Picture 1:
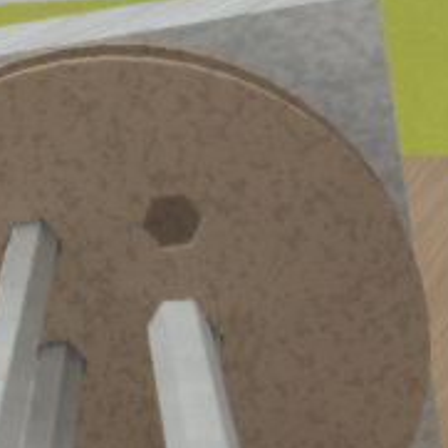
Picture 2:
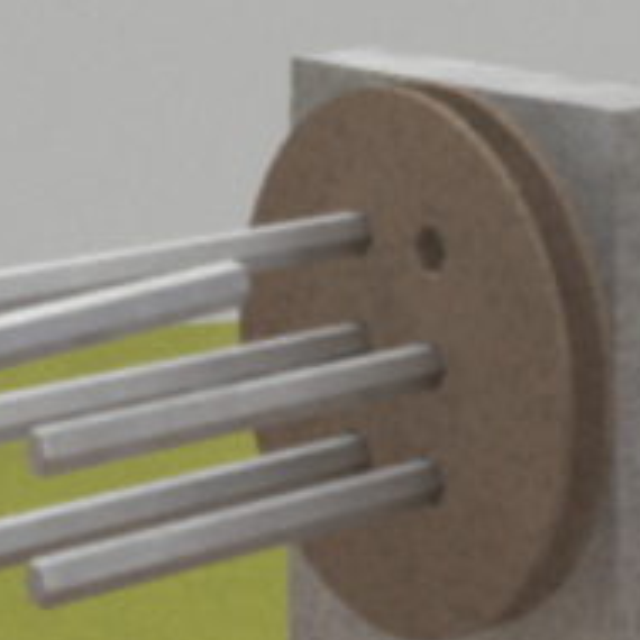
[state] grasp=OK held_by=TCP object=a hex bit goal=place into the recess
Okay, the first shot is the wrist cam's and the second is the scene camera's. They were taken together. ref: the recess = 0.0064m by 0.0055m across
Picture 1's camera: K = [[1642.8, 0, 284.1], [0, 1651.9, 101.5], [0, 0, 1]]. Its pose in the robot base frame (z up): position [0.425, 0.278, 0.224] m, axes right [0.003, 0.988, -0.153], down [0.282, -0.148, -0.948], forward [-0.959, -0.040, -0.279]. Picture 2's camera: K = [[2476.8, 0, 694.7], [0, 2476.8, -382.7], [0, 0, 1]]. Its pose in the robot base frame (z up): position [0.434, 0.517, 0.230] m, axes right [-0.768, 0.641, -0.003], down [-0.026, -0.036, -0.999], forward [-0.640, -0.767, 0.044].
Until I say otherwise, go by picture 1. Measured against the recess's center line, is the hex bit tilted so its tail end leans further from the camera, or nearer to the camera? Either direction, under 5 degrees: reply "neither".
neither
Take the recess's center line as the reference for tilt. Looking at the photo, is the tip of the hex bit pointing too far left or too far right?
It's pointing too far left.
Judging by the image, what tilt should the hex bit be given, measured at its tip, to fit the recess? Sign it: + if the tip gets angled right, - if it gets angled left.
5°
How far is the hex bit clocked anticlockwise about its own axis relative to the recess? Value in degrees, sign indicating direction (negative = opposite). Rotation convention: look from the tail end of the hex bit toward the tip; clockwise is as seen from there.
-9
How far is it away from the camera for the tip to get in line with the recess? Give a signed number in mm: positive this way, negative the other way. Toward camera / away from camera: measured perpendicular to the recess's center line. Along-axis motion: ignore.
+0.5
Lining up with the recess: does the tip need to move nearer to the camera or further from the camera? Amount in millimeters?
further, 0.5 mm
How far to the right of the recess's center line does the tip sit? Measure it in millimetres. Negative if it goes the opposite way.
+0.5
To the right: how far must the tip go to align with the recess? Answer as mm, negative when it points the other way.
-0.5
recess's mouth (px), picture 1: (172, 222)
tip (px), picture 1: (178, 324)
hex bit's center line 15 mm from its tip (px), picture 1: (193, 401)
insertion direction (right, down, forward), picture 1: [-0.07, -0.27, 0.96]
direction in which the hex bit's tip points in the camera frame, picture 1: [-0.15, -0.29, 0.95]
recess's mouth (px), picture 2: (428, 250)
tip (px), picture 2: (238, 282)
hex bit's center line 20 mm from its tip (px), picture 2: (92, 319)
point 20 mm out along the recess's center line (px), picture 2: (294, 275)
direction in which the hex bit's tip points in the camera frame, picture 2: [0.67, 0.00, 0.74]
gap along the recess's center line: 28.1 mm
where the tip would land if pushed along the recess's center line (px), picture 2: (431, 247)
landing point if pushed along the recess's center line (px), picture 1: (177, 217)
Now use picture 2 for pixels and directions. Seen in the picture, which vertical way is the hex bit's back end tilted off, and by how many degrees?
Down, 3°
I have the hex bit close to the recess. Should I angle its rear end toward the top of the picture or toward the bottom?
Top
